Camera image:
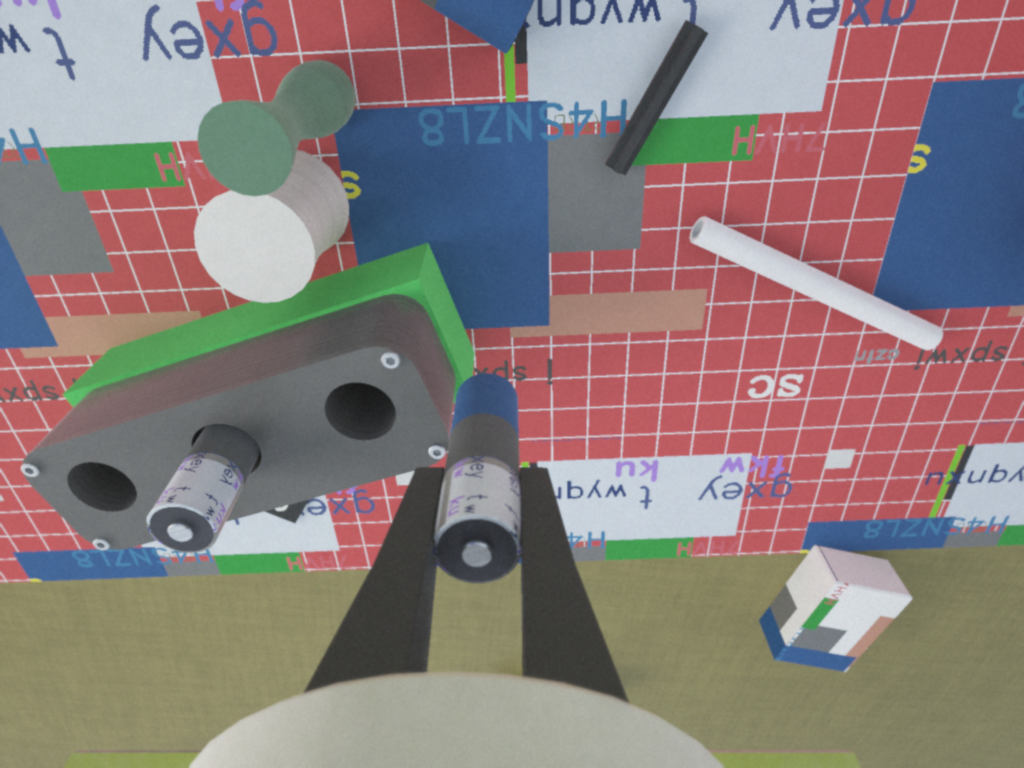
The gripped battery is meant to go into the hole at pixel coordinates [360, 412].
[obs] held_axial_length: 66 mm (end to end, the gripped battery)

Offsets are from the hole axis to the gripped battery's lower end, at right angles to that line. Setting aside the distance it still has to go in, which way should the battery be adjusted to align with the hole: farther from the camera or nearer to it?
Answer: Farther
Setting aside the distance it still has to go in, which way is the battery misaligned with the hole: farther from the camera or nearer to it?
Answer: Nearer
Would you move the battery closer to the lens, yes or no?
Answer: No
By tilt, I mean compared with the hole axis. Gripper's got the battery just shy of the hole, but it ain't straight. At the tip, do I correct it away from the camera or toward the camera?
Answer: Toward
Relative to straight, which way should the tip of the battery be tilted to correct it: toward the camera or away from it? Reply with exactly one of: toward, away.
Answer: toward
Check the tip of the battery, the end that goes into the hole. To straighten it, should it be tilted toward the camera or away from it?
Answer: Toward the camera
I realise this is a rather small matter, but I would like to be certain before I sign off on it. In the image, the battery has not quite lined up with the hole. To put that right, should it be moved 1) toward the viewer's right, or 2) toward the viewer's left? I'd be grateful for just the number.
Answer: 2
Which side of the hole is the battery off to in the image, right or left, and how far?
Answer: Right, 36 mm
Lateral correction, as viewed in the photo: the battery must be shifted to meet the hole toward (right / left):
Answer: Left
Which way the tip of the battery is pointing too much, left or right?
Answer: It points too much to the right.
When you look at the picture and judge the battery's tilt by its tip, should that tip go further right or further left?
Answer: The tip should go further left.
